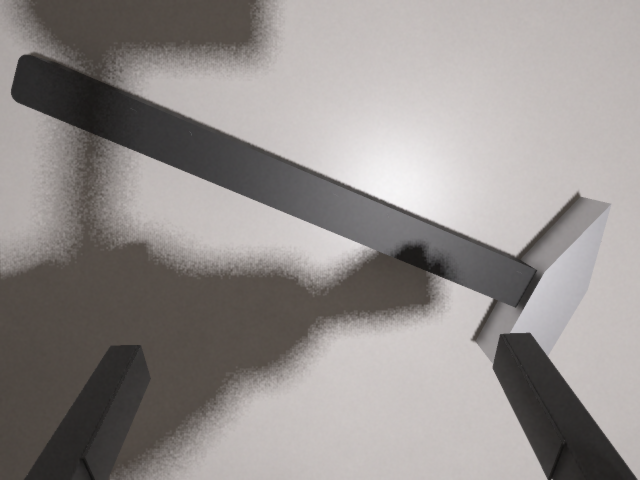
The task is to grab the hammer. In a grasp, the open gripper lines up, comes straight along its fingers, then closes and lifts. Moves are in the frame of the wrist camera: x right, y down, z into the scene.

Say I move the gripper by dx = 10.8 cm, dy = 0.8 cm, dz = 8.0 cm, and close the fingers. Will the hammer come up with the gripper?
Yes.
